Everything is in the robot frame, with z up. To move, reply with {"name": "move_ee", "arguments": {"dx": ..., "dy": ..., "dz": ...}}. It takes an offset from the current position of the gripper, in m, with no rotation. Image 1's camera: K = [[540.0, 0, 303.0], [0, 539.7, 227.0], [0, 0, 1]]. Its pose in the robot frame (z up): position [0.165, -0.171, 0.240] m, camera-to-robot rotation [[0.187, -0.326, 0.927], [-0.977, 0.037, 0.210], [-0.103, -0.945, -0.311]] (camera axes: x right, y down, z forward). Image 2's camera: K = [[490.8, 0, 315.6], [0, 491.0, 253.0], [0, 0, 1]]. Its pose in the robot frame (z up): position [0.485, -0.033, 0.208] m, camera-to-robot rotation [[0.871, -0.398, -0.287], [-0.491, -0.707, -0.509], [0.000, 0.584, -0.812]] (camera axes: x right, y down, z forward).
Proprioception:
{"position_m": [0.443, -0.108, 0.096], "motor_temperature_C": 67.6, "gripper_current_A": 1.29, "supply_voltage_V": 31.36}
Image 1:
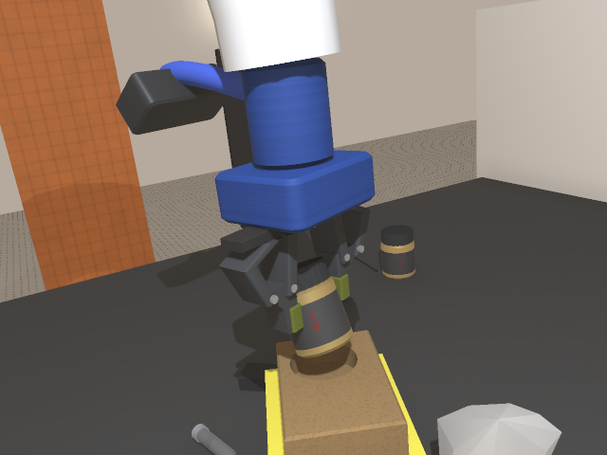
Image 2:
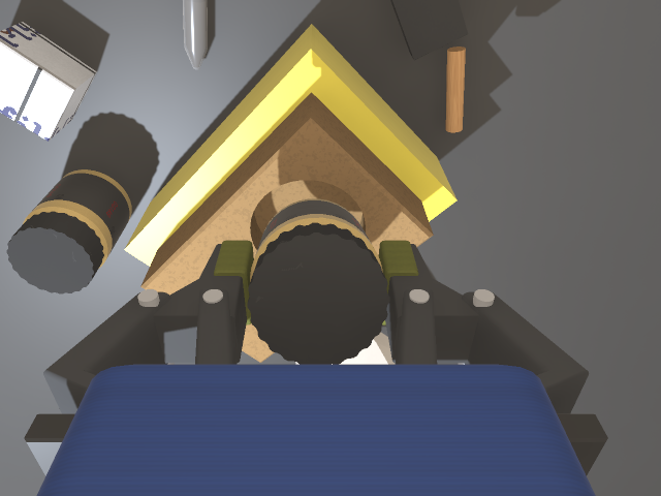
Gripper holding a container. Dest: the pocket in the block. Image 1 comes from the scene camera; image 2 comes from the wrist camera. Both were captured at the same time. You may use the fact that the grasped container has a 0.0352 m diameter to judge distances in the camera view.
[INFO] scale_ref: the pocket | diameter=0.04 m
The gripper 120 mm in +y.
{"name": "move_ee", "arguments": {"dx": 0.000, "dy": 0.120, "dz": 0.000}}
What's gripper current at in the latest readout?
1.29 A
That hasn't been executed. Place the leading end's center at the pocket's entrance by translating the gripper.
{"name": "move_ee", "arguments": {"dx": -0.001, "dy": 0.002, "dz": -0.009}}
